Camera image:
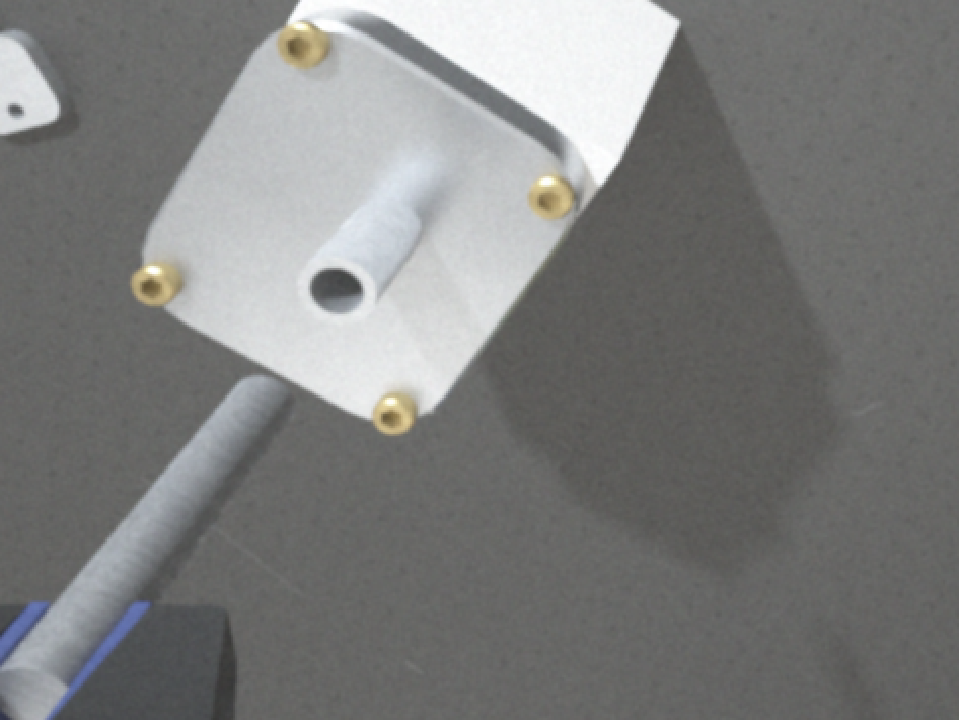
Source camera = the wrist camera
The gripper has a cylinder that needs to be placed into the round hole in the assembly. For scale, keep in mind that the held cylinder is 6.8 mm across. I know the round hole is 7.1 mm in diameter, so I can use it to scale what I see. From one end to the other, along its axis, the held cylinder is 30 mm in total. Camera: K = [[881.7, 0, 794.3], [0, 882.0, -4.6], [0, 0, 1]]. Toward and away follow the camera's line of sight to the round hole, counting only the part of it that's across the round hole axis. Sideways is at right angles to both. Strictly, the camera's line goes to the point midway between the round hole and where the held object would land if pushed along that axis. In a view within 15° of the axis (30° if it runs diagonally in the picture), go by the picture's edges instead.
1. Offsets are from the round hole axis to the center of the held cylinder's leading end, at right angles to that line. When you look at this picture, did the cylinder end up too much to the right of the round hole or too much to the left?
right
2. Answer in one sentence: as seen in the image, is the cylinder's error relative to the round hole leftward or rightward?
Its error is rightward.
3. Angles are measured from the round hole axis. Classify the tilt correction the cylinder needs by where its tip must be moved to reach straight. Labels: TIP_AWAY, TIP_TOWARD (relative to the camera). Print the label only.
TIP_AWAY
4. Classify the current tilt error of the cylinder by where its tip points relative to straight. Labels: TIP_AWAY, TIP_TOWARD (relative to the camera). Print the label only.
TIP_TOWARD
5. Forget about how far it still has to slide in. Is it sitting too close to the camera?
Yes
